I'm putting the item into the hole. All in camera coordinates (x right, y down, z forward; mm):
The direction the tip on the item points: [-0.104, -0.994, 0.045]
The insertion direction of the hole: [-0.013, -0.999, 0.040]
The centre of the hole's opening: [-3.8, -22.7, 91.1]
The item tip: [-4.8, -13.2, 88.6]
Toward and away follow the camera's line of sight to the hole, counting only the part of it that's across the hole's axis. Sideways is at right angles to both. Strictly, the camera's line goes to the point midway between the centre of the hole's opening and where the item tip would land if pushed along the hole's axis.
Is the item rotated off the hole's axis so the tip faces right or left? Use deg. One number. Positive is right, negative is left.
-5.2

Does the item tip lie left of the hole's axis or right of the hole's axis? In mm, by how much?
left, 1.2 mm

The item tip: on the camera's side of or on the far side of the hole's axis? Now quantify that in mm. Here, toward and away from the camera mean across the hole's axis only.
camera's side, 2.0 mm

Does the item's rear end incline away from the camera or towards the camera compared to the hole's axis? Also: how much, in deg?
towards, 0.5 deg
